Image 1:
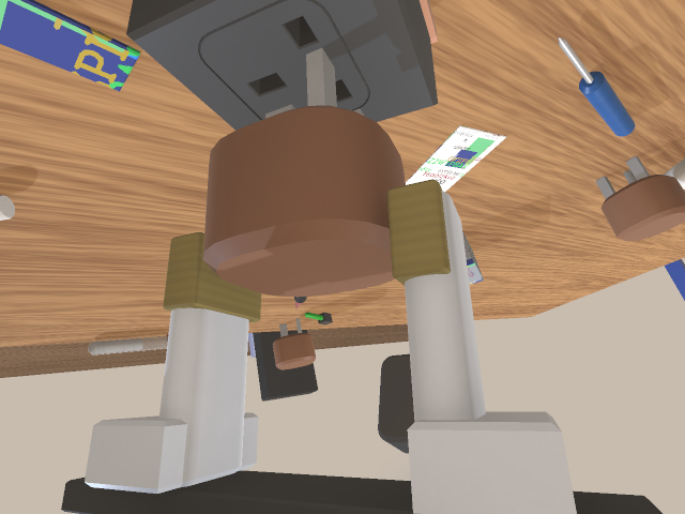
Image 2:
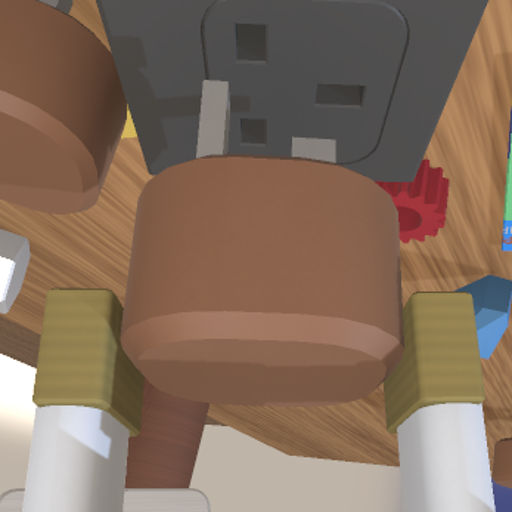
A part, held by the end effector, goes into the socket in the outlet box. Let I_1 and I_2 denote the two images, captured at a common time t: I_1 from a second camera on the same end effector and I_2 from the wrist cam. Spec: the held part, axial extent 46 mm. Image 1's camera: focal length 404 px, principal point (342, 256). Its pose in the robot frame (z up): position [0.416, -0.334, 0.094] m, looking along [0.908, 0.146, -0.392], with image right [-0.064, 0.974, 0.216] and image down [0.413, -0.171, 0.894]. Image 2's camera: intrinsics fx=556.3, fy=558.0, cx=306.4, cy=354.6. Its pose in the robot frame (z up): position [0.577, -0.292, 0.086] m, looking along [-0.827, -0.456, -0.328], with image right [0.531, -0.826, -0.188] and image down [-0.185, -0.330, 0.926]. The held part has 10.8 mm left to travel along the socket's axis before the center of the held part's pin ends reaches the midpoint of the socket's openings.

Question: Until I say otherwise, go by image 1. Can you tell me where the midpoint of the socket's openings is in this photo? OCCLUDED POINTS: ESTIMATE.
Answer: (290, 76)
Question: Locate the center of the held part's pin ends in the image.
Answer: (307, 102)
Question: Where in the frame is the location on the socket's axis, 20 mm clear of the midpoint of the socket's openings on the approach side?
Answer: (289, 139)
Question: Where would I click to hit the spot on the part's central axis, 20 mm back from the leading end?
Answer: (309, 170)
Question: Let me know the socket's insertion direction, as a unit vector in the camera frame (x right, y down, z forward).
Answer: [-0.02, -0.95, 0.32]
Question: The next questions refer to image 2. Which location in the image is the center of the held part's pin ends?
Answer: (273, 141)
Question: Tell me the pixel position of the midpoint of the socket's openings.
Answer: (301, 95)
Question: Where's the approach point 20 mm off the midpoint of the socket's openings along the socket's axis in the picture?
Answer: (303, 182)
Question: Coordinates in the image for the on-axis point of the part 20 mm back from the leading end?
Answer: (269, 235)
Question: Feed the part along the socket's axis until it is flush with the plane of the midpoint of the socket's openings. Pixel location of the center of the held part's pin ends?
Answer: (273, 95)
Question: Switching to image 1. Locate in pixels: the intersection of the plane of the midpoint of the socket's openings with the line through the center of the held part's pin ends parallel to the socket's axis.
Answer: (307, 69)
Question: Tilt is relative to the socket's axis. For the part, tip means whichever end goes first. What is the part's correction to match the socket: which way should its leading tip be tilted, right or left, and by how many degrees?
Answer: Right, 2 degrees
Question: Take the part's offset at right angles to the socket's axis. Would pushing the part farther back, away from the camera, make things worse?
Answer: No
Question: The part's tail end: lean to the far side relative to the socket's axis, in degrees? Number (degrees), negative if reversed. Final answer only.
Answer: -1
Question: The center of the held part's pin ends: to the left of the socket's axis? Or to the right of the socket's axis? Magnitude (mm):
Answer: 5 mm right
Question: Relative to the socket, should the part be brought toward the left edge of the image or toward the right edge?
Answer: It should be brought toward the left edge.
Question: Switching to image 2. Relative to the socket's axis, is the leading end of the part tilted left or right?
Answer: Right
